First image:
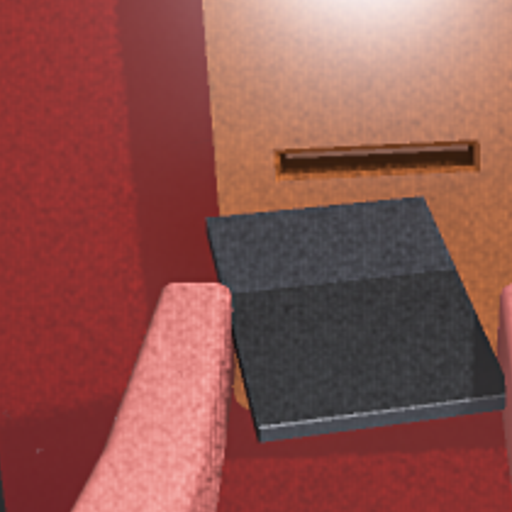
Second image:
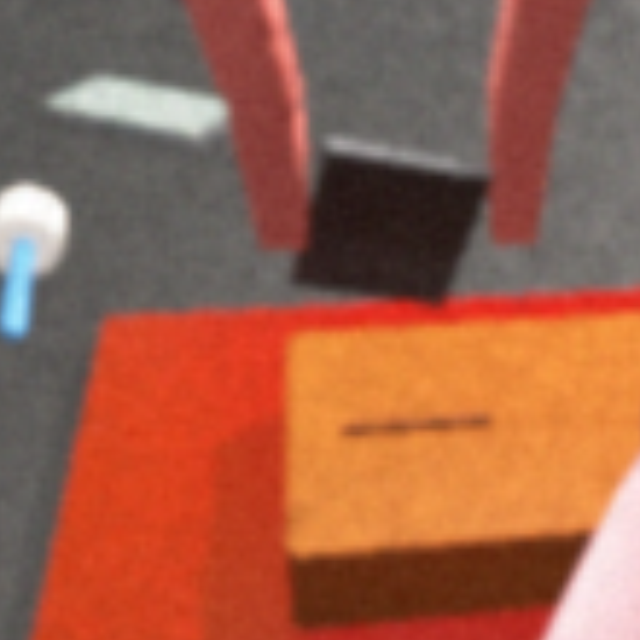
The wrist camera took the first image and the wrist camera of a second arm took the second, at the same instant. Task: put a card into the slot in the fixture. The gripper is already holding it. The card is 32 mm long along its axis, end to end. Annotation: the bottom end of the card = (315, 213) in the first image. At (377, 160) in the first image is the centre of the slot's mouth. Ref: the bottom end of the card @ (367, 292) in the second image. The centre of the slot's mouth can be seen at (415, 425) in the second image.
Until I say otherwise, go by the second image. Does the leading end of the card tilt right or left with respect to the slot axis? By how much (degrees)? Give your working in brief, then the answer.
Leading end at (367, 292)
30 mm back along its center line: (408, 167)
If it were straight, that would be at (359, 113)
The difference has a component of 47.2 px right
At about 7.03 px/mm, that's 47.2 / 7.03 = 6.7 mm
Its tail end leans asin(6.7 / 30) = 13° that way, so its leading end points left
Answer: 13° left
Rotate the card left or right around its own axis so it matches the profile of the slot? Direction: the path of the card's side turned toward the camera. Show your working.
Across its leading end, its midline runs from (289, 280) to (443, 304)
Matched to the slot, that would run from (288, 283) to (443, 301)
So it's rolled about 3° left
Answer: right
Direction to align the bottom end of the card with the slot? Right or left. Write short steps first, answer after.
Leading end at (367, 292), slot at (415, 425)
Gap along the axis ≈ 25.6 mm
Pushed straight in, it lands at (373, 431)
Its miss has a component of 42.8 px left
Scale that way ≈ 6.21 px/mm
Offset = 42.8 / 6.21 = 6.9 mm
Answer: right
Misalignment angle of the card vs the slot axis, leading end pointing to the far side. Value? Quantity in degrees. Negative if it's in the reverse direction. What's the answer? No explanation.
25
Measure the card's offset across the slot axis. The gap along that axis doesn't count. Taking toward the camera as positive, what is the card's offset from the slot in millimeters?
1.1 mm
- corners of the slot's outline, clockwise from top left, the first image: (279, 154), (474, 145), (474, 166), (280, 175)
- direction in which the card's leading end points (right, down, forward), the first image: [-0.23, -0.64, 0.73]
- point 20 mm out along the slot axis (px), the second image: (412, 318)
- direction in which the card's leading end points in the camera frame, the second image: [-0.36, 0.61, 0.71]
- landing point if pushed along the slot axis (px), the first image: (322, 170)
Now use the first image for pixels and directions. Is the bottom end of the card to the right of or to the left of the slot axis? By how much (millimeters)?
6.9 mm left
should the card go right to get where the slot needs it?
yes
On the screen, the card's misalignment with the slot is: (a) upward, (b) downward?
(b) downward
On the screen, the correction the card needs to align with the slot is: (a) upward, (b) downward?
(a) upward
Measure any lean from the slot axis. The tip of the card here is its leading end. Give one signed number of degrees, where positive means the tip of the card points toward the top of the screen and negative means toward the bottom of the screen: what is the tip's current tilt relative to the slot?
24
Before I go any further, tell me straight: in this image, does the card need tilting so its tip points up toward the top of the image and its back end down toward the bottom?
No
